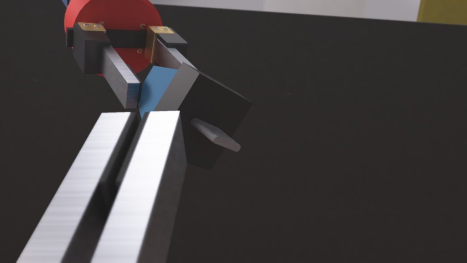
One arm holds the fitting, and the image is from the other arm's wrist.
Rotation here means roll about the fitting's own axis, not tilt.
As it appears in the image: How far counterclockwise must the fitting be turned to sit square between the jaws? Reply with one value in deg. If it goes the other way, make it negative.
28
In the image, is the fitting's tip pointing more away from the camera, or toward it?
Toward
